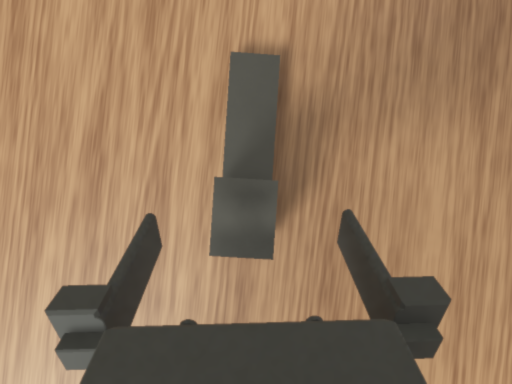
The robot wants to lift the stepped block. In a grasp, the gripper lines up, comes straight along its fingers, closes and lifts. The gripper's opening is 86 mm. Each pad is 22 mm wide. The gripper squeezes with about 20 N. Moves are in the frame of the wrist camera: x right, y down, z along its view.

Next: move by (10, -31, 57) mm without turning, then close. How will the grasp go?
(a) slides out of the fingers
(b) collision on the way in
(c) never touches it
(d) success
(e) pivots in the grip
d

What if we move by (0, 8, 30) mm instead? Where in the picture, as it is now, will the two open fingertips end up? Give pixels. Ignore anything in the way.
(177, 238) and (324, 235)

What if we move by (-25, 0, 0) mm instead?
(107, 231) and (287, 227)

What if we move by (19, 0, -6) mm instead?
(196, 233) and (383, 229)
